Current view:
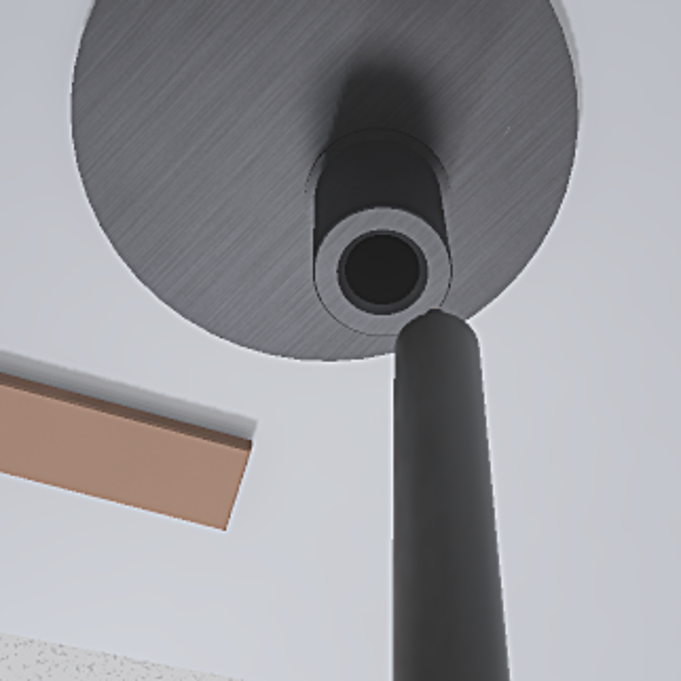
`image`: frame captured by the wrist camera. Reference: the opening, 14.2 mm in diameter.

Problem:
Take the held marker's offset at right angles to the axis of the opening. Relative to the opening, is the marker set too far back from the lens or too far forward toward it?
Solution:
Too far forward toward the lens, 8.1 mm.

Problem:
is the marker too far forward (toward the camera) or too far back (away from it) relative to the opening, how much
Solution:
too far forward, 8.1 mm

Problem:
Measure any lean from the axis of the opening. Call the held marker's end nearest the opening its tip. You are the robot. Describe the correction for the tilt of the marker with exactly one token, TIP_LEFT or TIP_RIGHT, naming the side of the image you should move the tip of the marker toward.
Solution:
TIP_LEFT

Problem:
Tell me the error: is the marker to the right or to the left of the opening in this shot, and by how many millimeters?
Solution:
To the right, 8.6 millimeters

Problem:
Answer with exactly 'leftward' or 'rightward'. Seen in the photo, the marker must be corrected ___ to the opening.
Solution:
leftward

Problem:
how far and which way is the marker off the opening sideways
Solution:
8.6 mm right
